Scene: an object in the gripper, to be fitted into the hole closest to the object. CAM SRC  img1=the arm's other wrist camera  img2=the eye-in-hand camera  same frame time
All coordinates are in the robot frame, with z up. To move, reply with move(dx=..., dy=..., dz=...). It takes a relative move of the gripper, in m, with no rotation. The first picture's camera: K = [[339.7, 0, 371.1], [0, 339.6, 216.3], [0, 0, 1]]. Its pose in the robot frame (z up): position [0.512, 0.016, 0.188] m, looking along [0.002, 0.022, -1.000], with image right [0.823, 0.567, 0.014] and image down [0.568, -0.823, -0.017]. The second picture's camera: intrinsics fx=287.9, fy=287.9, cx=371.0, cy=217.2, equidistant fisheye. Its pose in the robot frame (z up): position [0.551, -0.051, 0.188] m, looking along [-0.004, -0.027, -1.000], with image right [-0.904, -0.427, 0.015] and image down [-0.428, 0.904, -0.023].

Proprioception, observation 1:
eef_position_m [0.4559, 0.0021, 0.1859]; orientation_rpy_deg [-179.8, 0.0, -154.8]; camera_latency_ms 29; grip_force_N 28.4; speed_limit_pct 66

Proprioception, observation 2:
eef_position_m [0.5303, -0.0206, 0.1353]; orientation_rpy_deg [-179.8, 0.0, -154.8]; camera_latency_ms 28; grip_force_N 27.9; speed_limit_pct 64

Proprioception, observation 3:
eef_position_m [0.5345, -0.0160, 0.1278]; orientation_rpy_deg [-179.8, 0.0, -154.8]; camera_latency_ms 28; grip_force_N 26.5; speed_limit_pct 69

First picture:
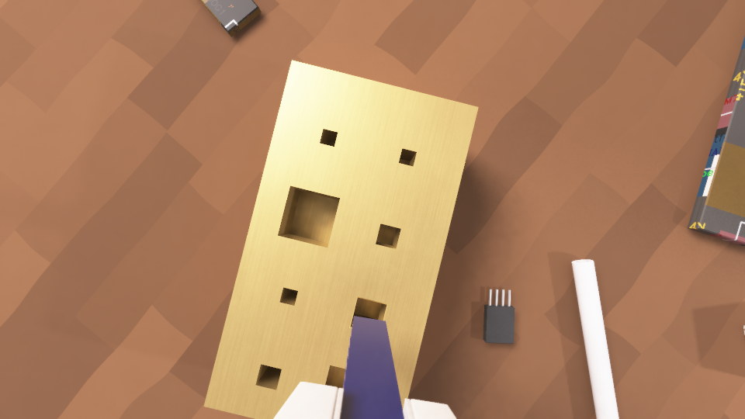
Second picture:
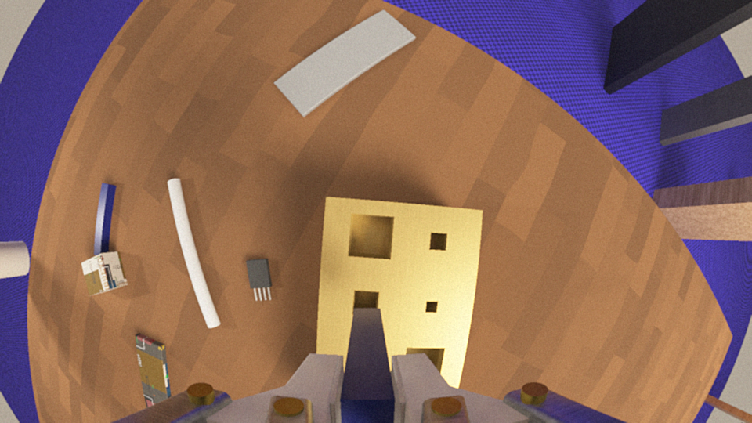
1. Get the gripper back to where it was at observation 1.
move(dx=-0.0786, dy=0.0181, dz=0.0581)
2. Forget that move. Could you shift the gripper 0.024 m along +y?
move(dx=0.0000, dy=0.0240, dz=0.0000)
